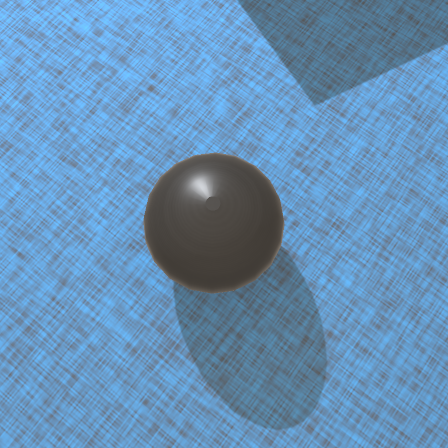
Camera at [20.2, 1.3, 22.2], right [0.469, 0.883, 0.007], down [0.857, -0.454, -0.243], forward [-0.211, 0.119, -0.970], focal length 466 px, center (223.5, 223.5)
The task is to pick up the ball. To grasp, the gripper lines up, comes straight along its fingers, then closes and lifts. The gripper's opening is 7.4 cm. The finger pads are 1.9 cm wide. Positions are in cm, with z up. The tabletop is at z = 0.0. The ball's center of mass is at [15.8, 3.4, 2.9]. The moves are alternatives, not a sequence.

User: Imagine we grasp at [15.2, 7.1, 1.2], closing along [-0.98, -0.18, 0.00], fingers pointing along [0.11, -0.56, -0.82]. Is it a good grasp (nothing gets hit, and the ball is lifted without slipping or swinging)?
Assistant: No

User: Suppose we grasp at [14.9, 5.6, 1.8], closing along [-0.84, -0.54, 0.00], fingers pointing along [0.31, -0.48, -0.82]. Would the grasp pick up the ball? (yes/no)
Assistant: no

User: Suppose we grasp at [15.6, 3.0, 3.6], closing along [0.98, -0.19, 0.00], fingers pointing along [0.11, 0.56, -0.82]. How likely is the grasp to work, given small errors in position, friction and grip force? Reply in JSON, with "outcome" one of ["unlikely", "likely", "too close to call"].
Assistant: {"outcome": "likely"}

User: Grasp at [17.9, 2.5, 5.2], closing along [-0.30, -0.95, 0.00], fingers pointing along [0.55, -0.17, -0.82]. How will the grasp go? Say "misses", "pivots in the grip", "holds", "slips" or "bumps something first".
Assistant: slips

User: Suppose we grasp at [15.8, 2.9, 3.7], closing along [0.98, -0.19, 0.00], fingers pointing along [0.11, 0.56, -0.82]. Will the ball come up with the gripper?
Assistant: Yes

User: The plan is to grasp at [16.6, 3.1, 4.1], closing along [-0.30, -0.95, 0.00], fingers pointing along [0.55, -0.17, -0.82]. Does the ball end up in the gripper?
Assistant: Yes.

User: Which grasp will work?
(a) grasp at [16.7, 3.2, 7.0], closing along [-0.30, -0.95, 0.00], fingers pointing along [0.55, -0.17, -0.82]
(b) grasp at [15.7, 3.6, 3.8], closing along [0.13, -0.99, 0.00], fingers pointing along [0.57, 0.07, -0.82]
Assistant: (b)

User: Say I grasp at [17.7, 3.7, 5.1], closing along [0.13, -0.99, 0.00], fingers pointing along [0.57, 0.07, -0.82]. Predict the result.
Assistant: It slips out of the fingers as they lift.

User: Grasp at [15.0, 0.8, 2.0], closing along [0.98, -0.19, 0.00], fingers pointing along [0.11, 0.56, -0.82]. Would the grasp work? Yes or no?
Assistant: No

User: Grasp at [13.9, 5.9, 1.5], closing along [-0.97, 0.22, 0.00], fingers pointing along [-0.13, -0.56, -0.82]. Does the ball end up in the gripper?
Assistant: No.
